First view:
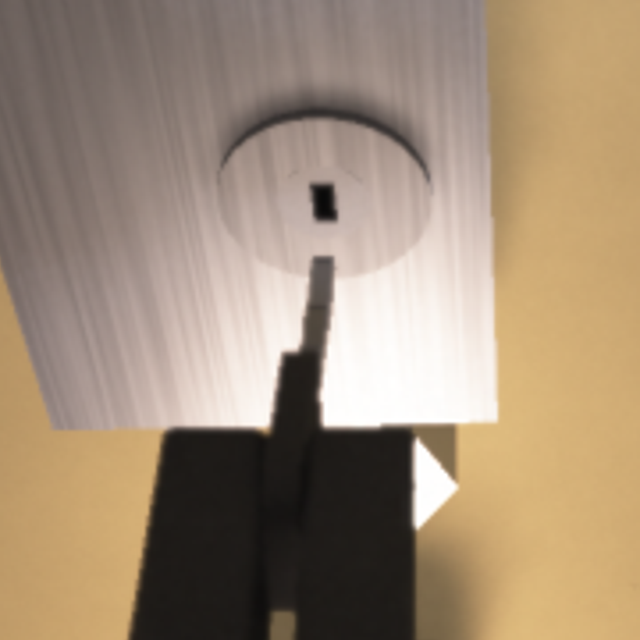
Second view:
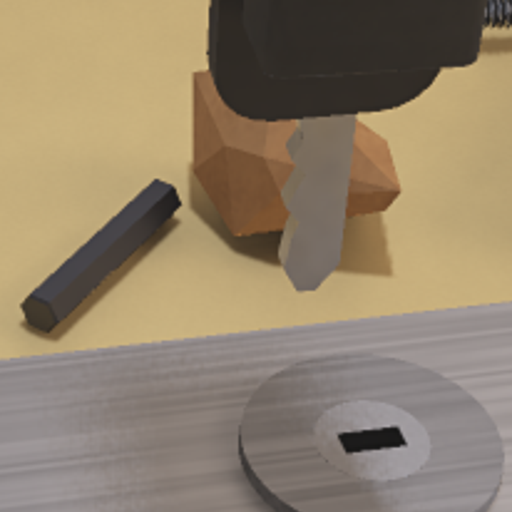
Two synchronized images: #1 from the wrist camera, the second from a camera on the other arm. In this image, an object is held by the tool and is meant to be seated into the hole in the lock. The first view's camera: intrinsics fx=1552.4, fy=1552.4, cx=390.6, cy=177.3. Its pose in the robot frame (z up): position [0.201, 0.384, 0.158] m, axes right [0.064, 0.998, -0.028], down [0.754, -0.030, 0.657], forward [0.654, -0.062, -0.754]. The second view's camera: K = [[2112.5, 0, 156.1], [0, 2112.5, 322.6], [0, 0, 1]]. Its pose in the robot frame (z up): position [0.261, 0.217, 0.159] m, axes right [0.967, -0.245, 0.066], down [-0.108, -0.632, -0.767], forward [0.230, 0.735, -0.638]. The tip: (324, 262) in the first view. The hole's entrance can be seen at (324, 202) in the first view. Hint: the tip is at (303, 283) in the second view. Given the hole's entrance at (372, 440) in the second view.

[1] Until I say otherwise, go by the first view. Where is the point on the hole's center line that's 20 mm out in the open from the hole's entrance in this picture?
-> (313, 318)
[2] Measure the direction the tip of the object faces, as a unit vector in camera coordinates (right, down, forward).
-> [0.06, -0.62, 0.78]
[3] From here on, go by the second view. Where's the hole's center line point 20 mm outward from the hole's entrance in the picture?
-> (399, 288)
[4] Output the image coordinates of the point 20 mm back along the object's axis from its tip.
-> (320, 114)
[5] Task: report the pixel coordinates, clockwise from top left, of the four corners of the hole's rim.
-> (336, 434), (398, 426), (408, 446), (345, 454)
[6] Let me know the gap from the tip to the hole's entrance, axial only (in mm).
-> 20 mm
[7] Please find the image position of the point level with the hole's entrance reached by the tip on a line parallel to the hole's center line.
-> (281, 436)
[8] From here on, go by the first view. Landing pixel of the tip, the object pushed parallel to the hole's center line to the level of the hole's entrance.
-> (334, 146)
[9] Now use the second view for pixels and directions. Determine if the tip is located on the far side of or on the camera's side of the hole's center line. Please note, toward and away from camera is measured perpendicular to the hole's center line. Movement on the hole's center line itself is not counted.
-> camera's side
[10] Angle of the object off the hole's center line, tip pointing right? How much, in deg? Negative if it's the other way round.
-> 2
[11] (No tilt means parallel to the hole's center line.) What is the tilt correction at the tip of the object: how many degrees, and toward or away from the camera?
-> 2° toward the camera
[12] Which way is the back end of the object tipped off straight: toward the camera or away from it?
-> The back end is tipped toward the camera.
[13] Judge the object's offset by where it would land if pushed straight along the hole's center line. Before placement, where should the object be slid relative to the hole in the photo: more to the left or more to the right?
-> It should be slid more to the right.
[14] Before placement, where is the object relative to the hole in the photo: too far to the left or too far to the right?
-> It's too far to the left.
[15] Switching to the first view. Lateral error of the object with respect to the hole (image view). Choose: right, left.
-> Right
